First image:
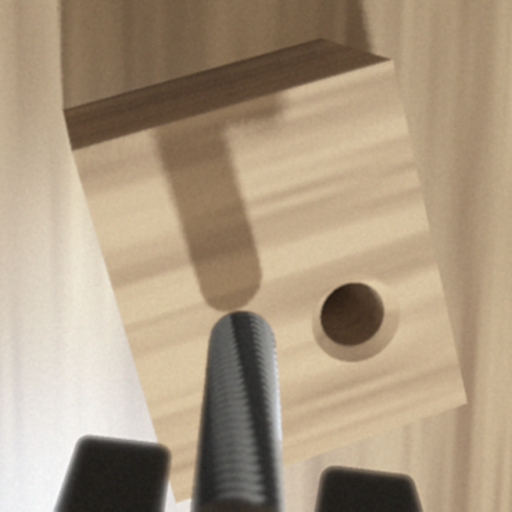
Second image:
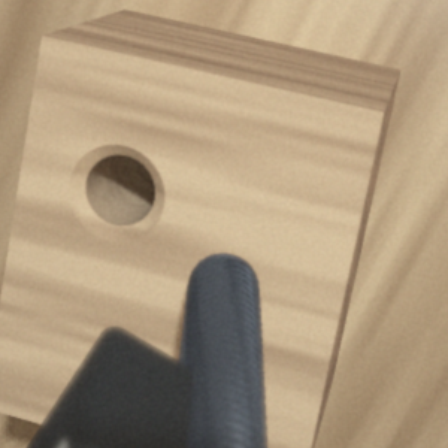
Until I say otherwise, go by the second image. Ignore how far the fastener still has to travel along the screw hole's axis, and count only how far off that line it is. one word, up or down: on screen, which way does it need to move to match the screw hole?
up
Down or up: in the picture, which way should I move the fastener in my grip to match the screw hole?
up
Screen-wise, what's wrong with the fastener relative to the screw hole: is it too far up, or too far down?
It's too far down on the screen.
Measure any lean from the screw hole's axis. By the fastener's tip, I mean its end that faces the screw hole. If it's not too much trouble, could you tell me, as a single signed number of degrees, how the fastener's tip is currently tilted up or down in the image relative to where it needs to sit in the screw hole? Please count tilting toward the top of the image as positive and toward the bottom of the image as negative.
+4°
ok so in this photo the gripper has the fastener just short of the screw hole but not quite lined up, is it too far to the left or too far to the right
too far to the right
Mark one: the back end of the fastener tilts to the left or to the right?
right
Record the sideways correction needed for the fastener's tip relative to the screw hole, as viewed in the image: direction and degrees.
Right, 11°
